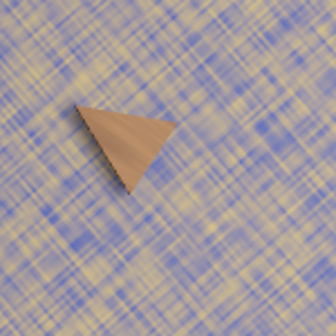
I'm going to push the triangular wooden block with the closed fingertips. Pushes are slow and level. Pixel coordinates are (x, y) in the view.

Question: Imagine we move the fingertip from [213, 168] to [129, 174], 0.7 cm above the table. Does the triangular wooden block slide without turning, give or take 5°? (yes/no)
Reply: no
